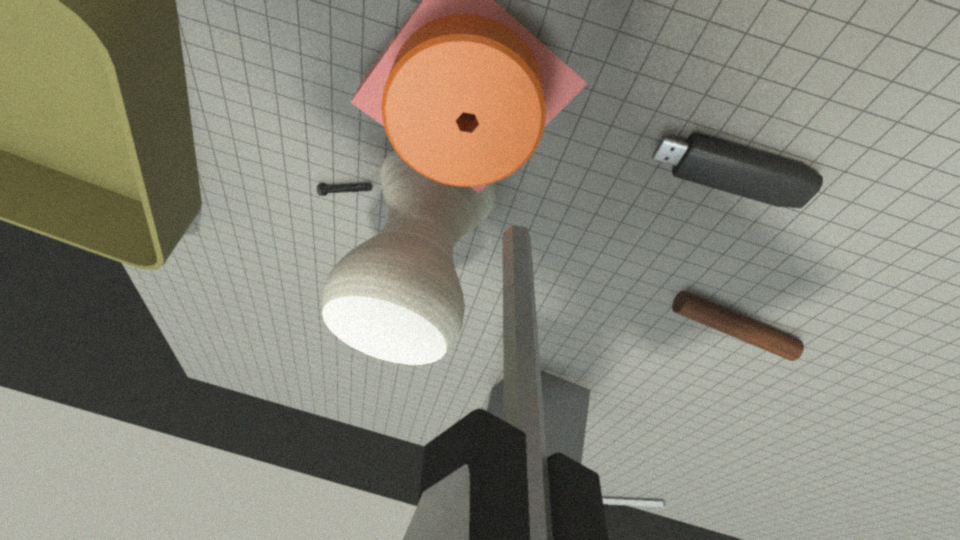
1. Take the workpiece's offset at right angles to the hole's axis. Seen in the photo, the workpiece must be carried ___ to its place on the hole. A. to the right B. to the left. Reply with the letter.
B
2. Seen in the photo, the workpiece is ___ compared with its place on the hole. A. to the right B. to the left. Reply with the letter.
A
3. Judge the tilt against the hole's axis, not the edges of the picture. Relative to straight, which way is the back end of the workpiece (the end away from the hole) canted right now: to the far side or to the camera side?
Camera side
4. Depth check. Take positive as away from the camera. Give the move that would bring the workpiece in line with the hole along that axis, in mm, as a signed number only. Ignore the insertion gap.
-2.8
